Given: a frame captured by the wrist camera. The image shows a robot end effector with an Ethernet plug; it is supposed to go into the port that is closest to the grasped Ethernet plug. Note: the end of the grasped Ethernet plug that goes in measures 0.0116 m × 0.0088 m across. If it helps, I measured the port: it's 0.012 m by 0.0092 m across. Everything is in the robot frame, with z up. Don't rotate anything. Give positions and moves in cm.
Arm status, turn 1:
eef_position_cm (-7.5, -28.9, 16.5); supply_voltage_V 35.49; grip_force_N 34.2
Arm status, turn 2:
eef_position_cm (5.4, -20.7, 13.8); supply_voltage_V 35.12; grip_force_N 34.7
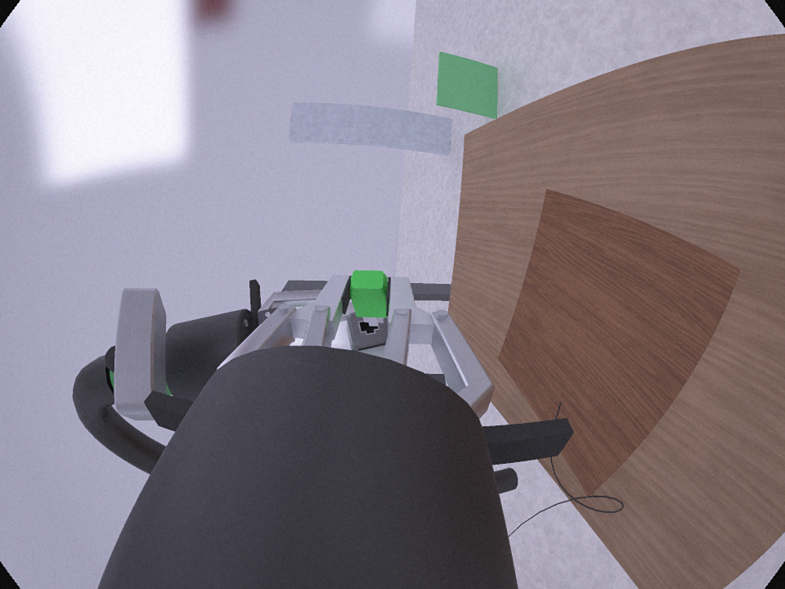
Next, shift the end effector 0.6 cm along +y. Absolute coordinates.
(5.4, -20.1, 13.8)
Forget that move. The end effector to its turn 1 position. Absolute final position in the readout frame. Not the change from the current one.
(-7.5, -28.9, 16.5)
